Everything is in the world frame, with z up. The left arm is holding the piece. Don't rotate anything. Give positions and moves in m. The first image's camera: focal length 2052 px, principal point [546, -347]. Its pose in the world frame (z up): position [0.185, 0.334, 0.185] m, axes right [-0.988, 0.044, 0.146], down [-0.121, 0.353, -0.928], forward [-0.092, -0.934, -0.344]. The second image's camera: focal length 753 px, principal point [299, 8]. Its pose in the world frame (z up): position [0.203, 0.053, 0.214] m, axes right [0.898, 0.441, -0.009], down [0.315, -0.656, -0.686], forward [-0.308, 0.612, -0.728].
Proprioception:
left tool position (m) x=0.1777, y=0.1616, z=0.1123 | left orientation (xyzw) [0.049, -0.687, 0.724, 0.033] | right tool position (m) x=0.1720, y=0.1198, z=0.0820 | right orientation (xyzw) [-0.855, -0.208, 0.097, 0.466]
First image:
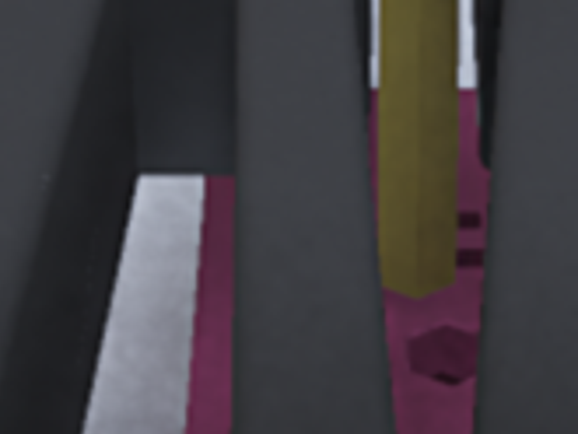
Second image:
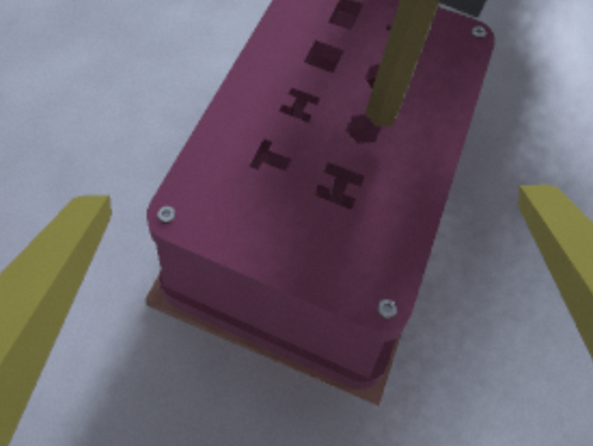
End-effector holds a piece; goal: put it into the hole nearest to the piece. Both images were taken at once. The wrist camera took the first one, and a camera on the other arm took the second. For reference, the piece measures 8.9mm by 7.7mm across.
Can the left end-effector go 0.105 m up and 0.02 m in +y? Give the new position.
x=0.1777, y=0.1816, z=0.2173
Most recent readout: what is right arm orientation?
[-0.855, -0.208, 0.097, 0.466]
